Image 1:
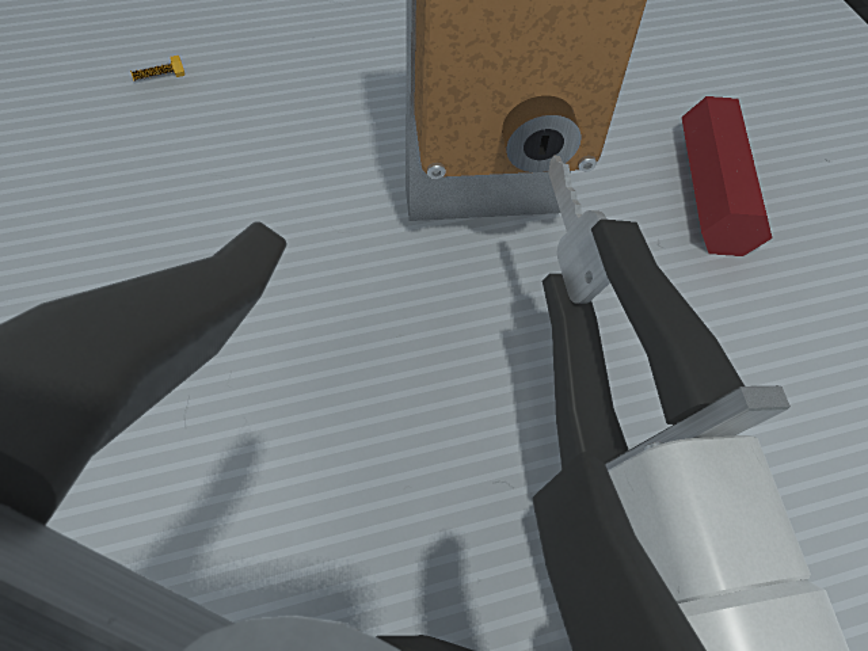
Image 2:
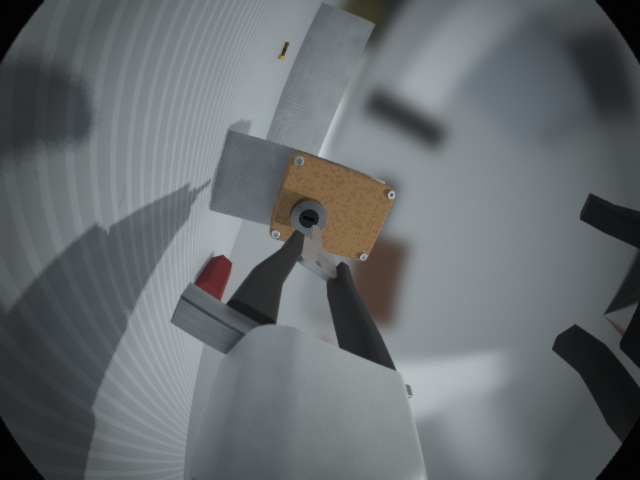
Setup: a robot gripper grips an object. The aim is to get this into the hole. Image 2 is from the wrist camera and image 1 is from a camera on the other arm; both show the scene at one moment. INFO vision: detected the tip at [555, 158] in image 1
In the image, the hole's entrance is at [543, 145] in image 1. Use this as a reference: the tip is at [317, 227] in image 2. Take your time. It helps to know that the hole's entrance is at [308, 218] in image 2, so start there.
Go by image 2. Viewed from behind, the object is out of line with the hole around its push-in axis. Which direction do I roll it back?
Counterclockwise
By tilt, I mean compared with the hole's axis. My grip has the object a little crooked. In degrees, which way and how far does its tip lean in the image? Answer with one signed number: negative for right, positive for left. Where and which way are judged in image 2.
-9°
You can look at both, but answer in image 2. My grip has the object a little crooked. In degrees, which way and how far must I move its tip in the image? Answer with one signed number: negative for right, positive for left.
9°
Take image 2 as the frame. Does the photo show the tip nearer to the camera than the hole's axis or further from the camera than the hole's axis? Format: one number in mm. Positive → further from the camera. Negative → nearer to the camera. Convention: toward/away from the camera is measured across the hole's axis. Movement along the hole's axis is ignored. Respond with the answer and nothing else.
3.7
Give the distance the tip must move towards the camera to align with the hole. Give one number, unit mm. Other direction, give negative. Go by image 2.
3.7
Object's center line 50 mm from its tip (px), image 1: [596, 286]
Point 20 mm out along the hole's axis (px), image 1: [554, 186]
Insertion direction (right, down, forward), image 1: [-0.10, -0.83, 0.55]
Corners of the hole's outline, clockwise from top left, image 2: [303, 215], [315, 218], [314, 222], [302, 218]
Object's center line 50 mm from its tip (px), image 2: [316, 269]
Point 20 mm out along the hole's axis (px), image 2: [312, 229]
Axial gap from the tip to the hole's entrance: 11.7 mm
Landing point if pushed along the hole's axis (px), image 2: [314, 221]
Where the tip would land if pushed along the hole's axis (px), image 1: [548, 134]
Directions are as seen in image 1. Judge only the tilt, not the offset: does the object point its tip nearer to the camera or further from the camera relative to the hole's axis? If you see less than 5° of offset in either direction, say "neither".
Nearer
